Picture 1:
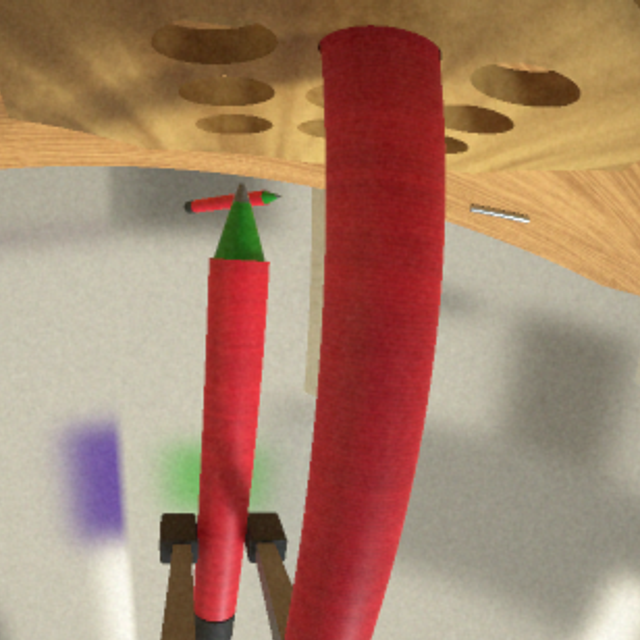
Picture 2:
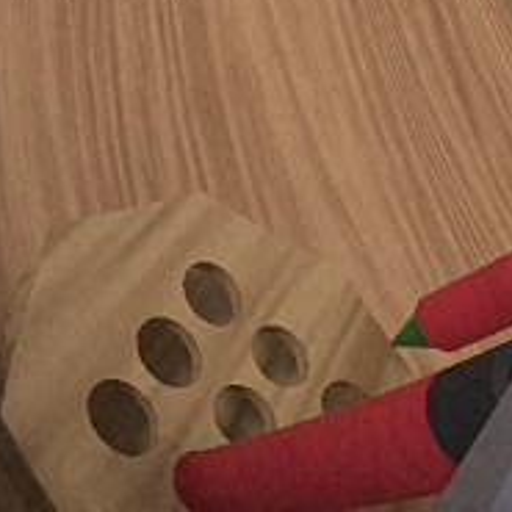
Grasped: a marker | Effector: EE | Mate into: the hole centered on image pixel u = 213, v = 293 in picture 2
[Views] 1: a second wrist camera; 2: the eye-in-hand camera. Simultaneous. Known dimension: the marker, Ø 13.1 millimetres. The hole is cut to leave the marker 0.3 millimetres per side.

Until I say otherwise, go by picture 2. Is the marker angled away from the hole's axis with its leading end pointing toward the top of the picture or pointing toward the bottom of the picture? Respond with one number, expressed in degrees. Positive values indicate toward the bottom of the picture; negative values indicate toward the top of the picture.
-1
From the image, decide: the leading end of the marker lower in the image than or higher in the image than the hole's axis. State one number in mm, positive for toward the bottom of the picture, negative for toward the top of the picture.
26.2
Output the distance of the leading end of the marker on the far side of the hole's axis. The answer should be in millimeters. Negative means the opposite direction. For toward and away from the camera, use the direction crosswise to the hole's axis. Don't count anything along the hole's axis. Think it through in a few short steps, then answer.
Picture 2: leading end at (392, 344), hole at (213, 293)
Picture 1: leading end at (242, 184), hole at (432, 143)
Let g be the gap along the axis, d the offset away from picture 2's camera, and s the offset downward in picture 2
s ≈ 26.2 mm
In picture 2 it looks 25.9 mm out along the axis: 0.5 g + 0.86 d - 0.14 s = 25.9
In picture 1 it looks 9.7 mm out along the axis: 0.96 g + 0.2 d - 0.18 s = 9.7
Solving: g = 8.9 mm, d = 29.2 mm
Final answer: 29.2
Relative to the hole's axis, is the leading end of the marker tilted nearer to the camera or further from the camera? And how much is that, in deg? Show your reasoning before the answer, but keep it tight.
If it were straight, the marker would be seen about 40° from end-on
It's seen about 43° from end-on
Its tail end leans 43 - 40 = 3° further from the camera, so its leading end points nearer to the camera
Final answer: 3 degrees nearer
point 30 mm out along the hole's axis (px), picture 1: (427, 298)
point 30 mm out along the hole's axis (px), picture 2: (276, 250)
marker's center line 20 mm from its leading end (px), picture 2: (449, 319)
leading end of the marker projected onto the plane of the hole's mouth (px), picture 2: (372, 353)
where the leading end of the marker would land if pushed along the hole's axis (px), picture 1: (241, 146)
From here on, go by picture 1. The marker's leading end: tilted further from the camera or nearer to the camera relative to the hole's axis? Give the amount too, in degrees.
2 degrees nearer
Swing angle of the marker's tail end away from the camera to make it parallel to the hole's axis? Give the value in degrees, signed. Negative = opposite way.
-2
